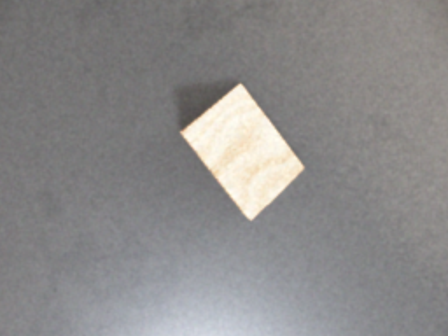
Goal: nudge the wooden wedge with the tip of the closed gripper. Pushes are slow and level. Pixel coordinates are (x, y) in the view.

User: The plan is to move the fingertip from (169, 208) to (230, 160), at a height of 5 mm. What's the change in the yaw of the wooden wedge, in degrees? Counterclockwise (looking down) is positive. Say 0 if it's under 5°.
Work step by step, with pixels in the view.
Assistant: In the view, it goes mostly right.
The center of mass is at (236, 156).
The push's line passes through the center of mass.
Pushing right, through the center of mass, slides it with almost no turn.
Answer: 0
